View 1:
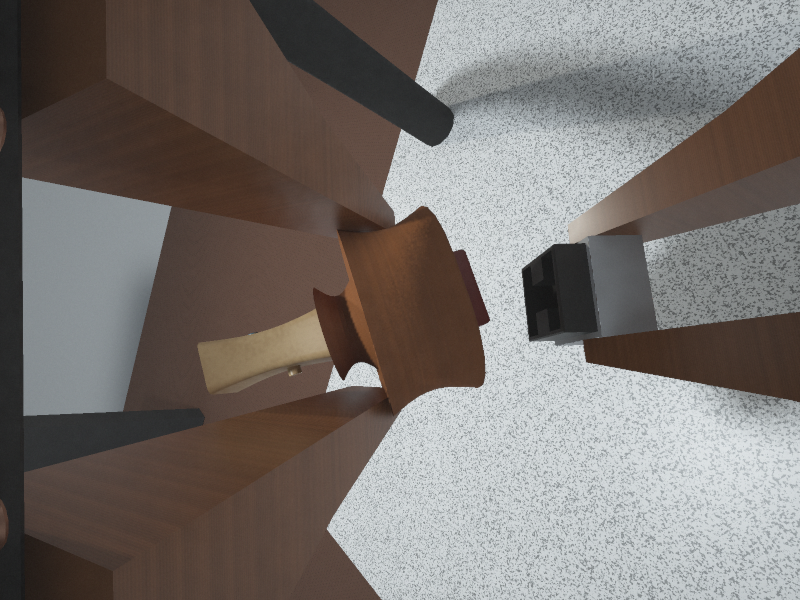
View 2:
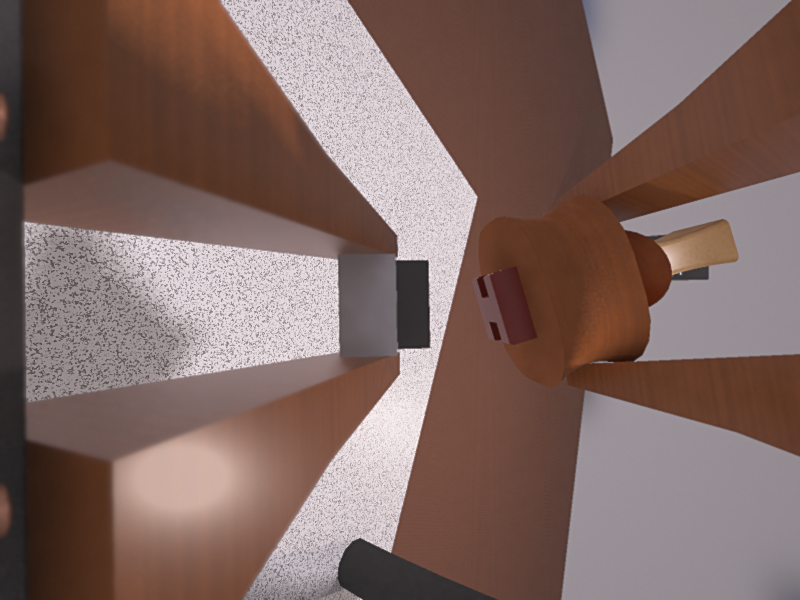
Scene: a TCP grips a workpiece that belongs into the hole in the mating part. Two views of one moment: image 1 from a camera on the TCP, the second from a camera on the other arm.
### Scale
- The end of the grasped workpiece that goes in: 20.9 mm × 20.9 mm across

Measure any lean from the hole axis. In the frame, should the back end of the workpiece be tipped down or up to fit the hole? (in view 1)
up
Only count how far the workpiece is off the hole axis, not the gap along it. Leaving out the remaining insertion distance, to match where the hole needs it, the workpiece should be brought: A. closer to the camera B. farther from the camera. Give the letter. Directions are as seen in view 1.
A
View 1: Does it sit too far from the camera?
Yes.
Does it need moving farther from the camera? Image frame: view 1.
No.
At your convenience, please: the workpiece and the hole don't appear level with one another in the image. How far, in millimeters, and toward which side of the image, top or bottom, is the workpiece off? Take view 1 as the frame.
Toward the top, 1.8 mm
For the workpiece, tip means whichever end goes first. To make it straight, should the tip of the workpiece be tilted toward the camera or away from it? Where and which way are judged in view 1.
The tip should be tilted 3.5° toward the camera.
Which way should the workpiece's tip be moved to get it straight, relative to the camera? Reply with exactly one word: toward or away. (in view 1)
toward
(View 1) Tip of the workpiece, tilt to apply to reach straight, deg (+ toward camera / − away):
3.5°
